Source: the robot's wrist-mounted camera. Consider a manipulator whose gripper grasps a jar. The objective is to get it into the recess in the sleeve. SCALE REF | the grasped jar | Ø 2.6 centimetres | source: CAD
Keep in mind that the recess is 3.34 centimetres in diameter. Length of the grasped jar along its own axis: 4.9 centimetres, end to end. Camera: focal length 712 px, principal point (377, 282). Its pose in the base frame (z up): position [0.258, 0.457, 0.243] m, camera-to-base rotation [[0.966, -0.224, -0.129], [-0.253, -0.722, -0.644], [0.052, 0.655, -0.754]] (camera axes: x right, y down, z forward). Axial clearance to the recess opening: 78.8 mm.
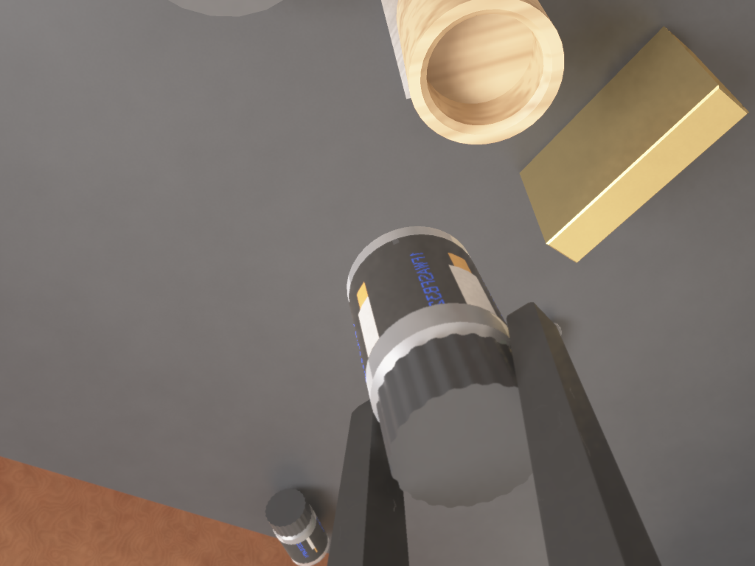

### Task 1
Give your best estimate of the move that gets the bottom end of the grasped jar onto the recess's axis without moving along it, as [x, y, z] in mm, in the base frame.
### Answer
[29.2, -0.6, 0.0]
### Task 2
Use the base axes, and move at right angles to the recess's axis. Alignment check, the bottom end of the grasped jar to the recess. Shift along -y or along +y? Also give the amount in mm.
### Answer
0.6 mm -y
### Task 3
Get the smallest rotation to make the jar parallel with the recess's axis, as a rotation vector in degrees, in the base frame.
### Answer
[8, -8, 0]
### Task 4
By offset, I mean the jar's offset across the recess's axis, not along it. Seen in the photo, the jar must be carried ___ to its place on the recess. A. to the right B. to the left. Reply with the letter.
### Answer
A
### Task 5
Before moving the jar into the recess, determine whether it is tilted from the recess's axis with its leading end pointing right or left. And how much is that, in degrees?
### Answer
8° left
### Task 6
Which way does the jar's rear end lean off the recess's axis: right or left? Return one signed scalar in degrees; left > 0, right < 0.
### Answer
-8
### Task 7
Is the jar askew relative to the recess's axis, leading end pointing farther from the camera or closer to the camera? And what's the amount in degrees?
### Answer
7° farther
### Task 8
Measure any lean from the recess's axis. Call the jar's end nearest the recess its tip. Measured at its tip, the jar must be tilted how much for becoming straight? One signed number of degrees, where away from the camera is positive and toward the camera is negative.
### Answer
-7°
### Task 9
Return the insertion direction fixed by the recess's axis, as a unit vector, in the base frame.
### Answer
[0.00, 0.00, -1.00]
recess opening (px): (486, 75)
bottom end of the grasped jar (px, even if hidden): (409, 278)
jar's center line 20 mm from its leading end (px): (430, 335)
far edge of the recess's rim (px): (496, 126)
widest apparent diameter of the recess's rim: 122 px
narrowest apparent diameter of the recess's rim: 106 px
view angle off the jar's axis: 33°
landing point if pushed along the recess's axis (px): (385, 100)
